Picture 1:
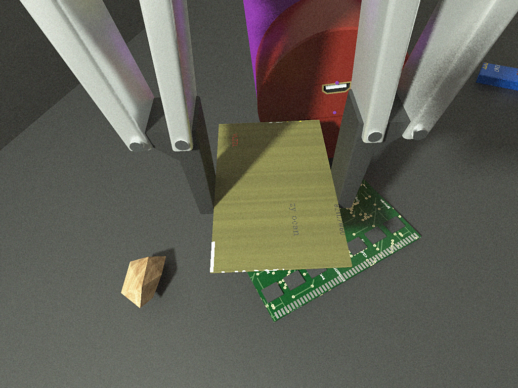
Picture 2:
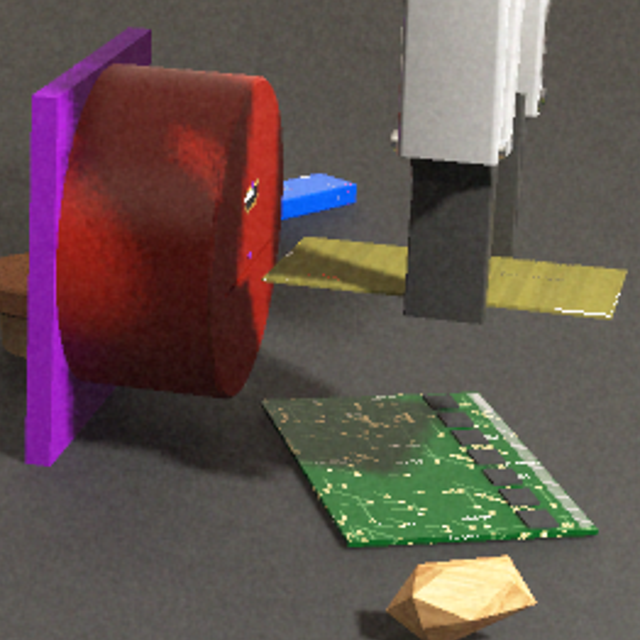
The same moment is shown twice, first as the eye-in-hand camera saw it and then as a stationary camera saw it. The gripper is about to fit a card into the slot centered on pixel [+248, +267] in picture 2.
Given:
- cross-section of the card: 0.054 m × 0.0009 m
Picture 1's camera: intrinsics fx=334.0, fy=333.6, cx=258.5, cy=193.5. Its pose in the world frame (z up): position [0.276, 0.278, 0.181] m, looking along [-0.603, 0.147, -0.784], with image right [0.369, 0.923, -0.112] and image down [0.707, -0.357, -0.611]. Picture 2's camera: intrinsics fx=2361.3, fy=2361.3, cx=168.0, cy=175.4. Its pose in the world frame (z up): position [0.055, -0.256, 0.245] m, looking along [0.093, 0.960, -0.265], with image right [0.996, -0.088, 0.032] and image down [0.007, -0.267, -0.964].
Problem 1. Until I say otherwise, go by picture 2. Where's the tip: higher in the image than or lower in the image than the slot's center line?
higher
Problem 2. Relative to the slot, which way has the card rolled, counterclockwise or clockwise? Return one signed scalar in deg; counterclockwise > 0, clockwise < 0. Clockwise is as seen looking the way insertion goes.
-5
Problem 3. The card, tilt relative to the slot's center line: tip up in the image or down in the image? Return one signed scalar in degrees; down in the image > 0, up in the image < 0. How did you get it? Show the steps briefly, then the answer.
Tip at (283, 257)
50 mm back along its center line: (476, 278)
If it were straight, that would be at (476, 278)
The difference has a component of 0.0 px down in the image
At about 3.93 px/mm, that's 0.0 / 3.93 = 0.0 mm
Its back end leans asin(0.0 / 50) = 0° that way
Final answer: 0
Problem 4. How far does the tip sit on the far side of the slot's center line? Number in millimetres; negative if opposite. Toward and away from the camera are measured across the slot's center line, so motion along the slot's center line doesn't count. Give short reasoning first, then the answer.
Picture 2: tip at (283, 257), slot at (248, 267)
Picture 1: tip at (269, 122), slot at (334, 116)
Let g be the gap along the axis, d the offset away from picture 2's camera, and s the offset downward in picture 2
s ≈ -3.6 mm
In picture 2 it looks 8.9 mm out along the axis: 0.98 g + 0.2 d = 8.9
In picture 1 it looks -33.4 mm across the axis (right is positive): 0.84 d - 0.54 s = -33.4
Solving: g = 17.7 mm, d = -42.1 mm
Final answer: -42.1
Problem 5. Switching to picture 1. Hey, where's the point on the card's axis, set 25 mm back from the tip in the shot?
(271, 155)
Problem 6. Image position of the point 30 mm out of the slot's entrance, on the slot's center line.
(343, 152)
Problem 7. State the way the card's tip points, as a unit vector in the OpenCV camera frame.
[-0.03, -0.79, 0.62]
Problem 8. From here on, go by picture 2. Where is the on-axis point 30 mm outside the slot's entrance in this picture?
(354, 278)
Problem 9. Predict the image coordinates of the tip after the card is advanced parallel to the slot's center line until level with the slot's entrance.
(217, 250)
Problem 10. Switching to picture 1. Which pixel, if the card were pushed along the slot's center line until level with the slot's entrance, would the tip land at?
(267, 102)
